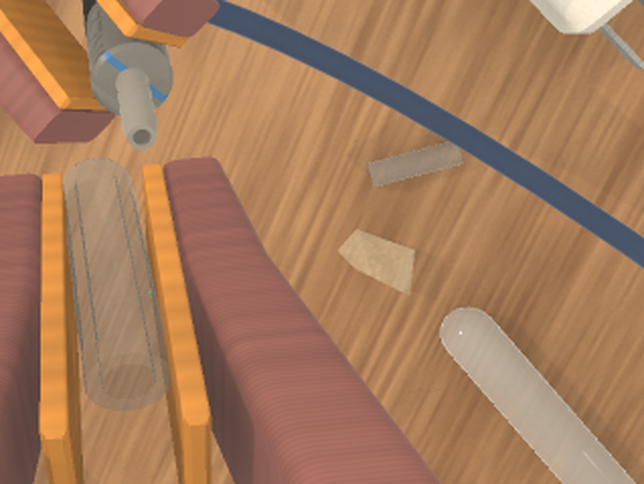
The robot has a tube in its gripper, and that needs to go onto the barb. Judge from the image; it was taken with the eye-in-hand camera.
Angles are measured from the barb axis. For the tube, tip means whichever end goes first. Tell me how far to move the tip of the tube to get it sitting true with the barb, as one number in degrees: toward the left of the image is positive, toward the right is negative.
-2.9°
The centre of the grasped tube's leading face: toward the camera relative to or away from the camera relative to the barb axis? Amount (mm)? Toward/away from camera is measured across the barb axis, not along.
2 mm away
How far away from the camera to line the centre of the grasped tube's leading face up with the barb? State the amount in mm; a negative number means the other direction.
-2
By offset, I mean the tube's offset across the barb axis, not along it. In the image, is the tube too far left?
Yes
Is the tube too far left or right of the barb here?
left
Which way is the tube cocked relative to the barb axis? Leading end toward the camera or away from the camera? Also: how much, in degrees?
3.9° toward
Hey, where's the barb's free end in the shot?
(141, 137)
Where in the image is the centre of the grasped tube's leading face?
(95, 184)
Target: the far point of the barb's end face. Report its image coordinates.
(143, 149)
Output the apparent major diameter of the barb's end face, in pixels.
29
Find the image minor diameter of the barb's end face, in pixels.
25
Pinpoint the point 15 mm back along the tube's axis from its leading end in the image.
(111, 277)
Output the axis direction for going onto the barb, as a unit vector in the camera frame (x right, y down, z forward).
[-0.06, -0.56, 0.83]
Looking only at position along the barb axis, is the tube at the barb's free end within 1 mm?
no
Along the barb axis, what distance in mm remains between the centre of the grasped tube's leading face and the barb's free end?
6 mm
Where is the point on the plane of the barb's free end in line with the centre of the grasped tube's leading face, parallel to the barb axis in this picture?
(93, 154)
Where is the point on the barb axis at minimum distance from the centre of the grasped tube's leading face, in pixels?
(146, 166)
